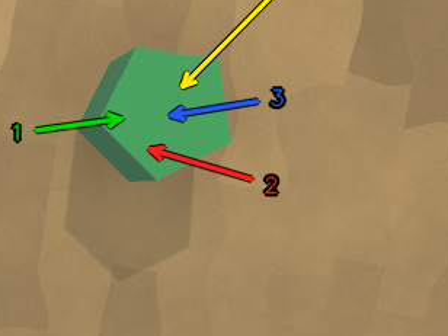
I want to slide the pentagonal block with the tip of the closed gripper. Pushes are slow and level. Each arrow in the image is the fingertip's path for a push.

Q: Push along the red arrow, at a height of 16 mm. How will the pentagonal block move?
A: It slides, and turns clockwise by about 30° (seen from above).

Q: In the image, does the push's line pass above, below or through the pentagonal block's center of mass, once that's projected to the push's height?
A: Below it

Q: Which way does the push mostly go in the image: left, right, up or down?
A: left

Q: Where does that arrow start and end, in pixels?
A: From (251, 179) to (150, 149)
